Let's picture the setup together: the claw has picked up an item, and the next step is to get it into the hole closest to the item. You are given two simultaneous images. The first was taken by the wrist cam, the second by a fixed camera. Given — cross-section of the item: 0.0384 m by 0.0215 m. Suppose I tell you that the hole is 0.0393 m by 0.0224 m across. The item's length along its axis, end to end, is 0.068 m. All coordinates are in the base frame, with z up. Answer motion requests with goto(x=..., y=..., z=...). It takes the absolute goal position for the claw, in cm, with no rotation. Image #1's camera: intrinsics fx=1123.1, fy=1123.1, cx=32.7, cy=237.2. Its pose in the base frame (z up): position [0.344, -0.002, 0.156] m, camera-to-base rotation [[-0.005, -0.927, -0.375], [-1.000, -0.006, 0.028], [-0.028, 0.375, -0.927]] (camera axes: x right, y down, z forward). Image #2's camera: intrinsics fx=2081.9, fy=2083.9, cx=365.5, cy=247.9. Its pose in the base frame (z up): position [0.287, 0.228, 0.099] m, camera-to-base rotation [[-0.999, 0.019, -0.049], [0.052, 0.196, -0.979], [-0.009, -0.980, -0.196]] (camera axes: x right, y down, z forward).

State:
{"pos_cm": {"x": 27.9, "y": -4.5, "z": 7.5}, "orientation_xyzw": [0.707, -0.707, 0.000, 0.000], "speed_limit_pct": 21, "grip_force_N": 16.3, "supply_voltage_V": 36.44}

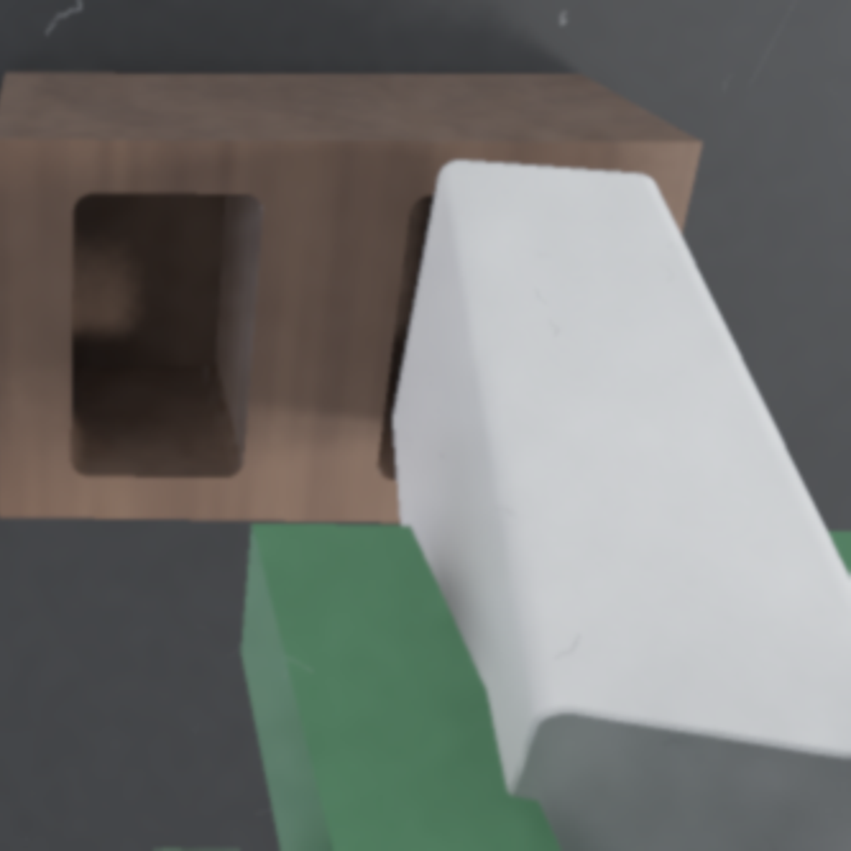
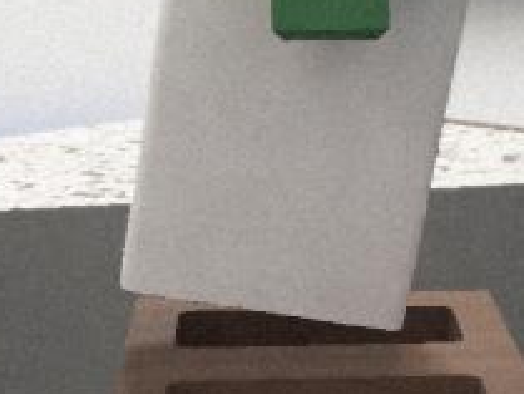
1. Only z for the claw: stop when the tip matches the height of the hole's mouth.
goto(x=27.9, y=-4.5, z=6.8)
